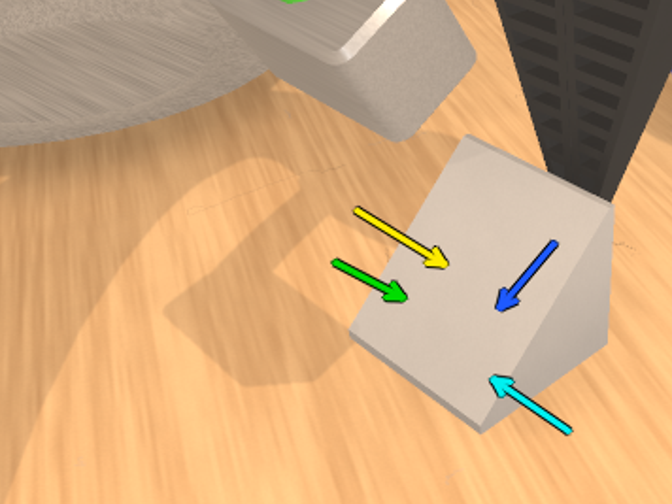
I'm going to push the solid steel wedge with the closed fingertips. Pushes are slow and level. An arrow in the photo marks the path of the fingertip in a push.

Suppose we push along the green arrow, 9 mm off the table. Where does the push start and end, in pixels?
From [335, 262] to [402, 297]

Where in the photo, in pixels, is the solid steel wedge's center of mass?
[494, 285]

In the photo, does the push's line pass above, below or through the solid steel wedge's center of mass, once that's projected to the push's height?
Below it

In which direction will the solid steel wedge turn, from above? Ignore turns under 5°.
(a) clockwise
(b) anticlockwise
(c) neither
b
